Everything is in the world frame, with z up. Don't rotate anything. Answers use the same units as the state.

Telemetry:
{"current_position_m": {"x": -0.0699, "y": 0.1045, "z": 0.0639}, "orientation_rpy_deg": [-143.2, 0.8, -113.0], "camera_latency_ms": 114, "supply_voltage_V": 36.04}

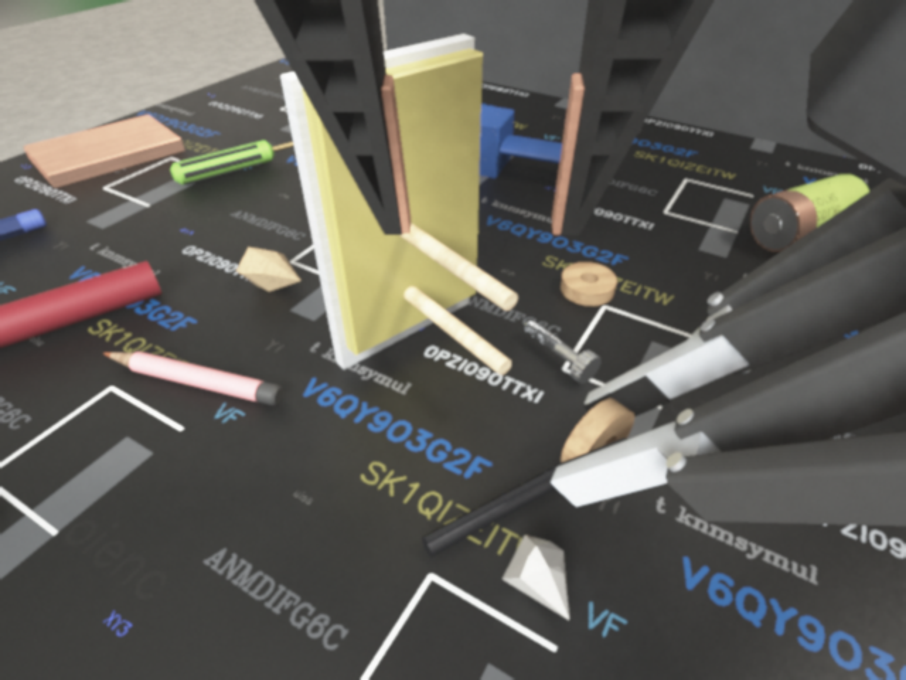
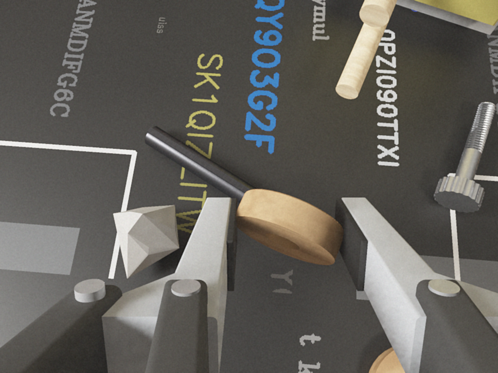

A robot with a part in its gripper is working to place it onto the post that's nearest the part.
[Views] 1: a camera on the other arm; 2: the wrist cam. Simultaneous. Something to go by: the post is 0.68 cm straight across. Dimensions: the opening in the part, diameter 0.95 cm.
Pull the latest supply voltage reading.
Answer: 36.04 V
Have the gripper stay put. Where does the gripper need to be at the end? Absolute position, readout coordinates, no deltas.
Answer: {"x": -0.0699, "y": 0.1045, "z": 0.0639}
